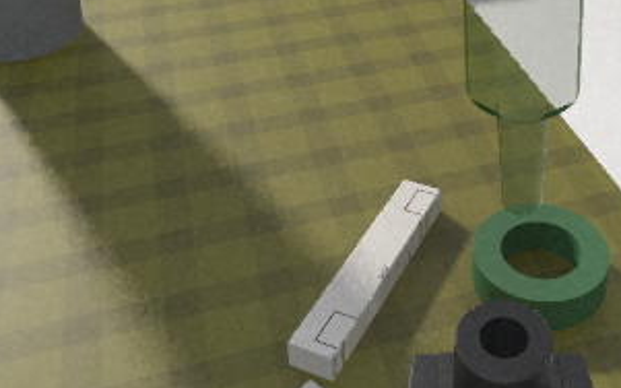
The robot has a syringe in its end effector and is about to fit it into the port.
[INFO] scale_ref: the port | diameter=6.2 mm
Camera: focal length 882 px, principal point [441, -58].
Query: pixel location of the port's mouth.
[503, 337]

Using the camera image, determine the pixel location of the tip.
[521, 201]

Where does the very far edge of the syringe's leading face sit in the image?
[522, 187]

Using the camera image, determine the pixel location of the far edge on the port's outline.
[505, 317]

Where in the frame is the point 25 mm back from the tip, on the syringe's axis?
[522, 25]

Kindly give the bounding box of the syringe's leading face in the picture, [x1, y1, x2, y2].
[502, 187, 541, 215]

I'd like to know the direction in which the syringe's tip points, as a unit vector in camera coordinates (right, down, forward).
[0.04, 0.88, 0.47]

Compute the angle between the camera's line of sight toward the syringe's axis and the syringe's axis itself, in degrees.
45 degrees

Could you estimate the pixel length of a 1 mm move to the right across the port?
8.0

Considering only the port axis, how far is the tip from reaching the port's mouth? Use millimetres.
19.1 mm

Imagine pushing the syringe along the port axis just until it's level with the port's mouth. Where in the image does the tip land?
[515, 316]

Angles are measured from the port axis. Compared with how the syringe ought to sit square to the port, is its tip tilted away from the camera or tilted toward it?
Away from the camera

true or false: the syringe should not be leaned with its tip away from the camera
true

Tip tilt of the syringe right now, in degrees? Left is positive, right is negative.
-2°

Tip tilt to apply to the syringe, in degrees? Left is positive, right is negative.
+2°

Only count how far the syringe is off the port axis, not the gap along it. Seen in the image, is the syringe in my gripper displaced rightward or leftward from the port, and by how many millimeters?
Rightward, 1.4 mm

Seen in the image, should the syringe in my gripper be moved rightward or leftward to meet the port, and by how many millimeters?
Leftward, 1.4 mm

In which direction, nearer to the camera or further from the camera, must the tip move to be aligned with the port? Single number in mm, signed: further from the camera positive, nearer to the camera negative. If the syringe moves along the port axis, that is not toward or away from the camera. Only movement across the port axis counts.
-3.4

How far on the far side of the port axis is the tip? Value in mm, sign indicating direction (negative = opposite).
3.4
